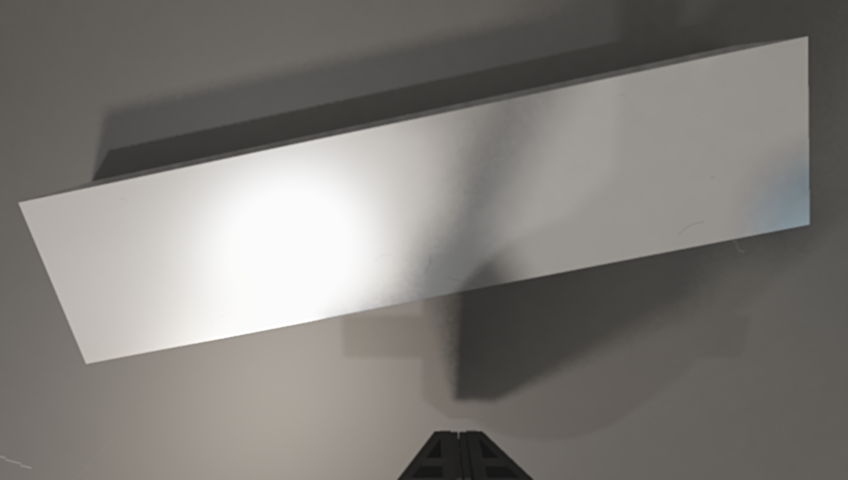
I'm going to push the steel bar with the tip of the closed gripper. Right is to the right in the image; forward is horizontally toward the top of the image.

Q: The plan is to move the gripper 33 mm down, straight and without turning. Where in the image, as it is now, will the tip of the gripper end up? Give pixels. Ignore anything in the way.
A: (451, 388)

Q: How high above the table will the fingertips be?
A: -14 mm

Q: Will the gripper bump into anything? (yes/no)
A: yes

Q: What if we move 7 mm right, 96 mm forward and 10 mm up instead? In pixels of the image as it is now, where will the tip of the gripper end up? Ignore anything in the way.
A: (500, 94)
